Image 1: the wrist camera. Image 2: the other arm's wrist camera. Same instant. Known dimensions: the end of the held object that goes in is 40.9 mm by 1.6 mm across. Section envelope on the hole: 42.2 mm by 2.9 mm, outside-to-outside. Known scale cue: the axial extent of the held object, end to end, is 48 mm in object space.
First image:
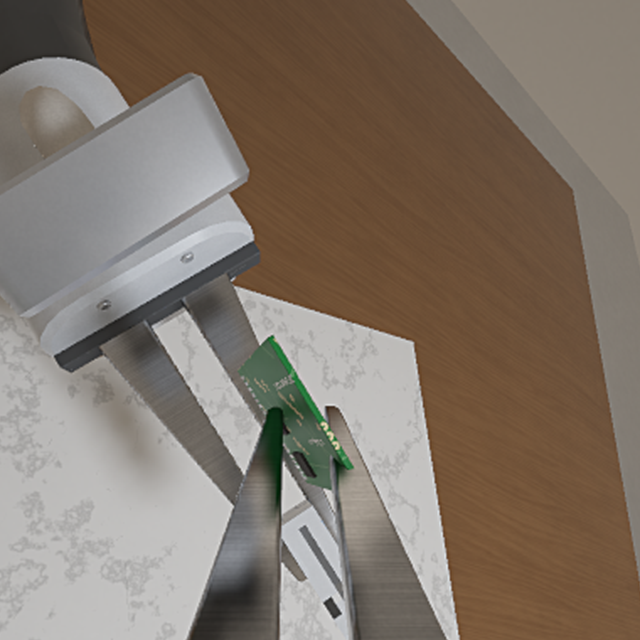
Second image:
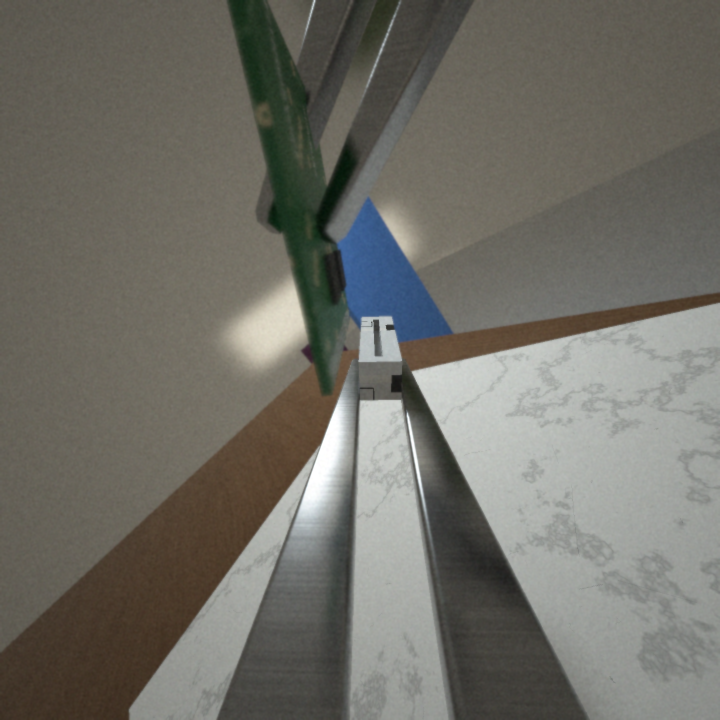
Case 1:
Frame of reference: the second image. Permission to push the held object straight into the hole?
No. Tilt the held object's back end 7° to the right and 3° nearer to the camera, pivoting on its leading end. Shift the held object 10.5 mm to the right and 57.0 mm further from the camera. Then slide it straight in.

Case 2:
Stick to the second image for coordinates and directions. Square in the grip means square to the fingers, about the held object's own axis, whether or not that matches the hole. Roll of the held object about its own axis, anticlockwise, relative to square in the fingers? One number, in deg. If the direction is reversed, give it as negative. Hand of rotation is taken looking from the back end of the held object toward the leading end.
32

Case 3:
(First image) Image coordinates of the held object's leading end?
(274, 426)

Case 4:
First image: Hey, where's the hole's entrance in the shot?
(333, 577)

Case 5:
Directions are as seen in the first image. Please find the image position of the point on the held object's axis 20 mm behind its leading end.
(289, 423)

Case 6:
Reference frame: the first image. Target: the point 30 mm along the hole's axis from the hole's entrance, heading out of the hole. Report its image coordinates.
(354, 609)

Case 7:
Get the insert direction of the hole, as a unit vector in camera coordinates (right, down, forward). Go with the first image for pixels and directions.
[-0.11, 0.03, 0.99]

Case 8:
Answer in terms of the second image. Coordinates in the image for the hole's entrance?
(377, 334)

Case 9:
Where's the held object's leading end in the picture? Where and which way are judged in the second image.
(340, 345)

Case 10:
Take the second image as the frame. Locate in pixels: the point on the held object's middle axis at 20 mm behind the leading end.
(321, 247)

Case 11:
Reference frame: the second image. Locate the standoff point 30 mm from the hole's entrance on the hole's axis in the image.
(376, 261)

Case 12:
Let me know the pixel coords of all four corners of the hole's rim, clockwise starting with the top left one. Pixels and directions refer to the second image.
(373, 319), (379, 319), (382, 356), (374, 356)

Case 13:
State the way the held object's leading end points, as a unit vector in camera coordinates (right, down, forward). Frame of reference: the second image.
[0.16, 0.91, 0.38]

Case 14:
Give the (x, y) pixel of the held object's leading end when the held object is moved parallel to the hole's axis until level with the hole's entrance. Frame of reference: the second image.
(346, 421)

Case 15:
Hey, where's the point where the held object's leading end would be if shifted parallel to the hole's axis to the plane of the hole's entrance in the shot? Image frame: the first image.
(269, 426)

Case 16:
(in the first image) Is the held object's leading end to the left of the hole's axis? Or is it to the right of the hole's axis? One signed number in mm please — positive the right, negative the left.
-22.7
